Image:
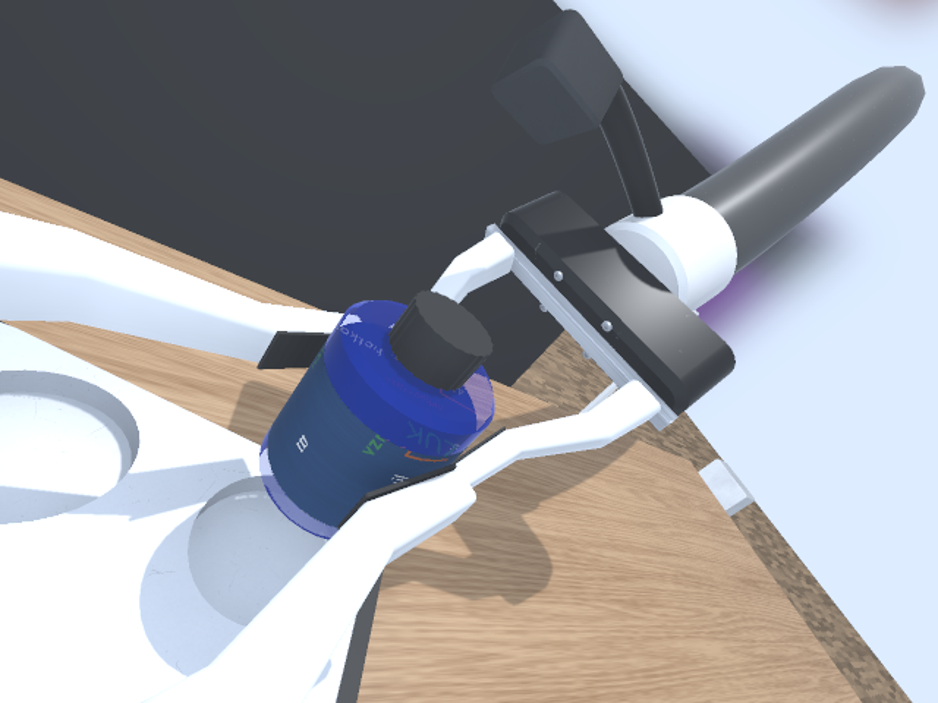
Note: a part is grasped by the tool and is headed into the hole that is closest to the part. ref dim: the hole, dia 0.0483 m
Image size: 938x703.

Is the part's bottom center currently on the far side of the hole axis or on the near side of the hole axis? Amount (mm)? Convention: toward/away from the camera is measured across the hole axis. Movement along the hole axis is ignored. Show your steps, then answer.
Bottom at [334, 472], hole at [277, 543]
Gap along the axis ≈ 27.4 mm
Pushed straight in, it lands at [296, 521]
Its miss has a component of 29.2 px to the far side
Scale that way ≈ 2.97 px/mm
Offset = 29.2 / 2.97 = 9.8 mm
Answer: 9.8 mm to the far side

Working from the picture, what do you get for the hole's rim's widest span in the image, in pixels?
162

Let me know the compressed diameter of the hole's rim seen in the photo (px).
153

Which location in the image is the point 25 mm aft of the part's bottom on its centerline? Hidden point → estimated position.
[376, 420]

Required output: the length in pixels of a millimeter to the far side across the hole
3.2
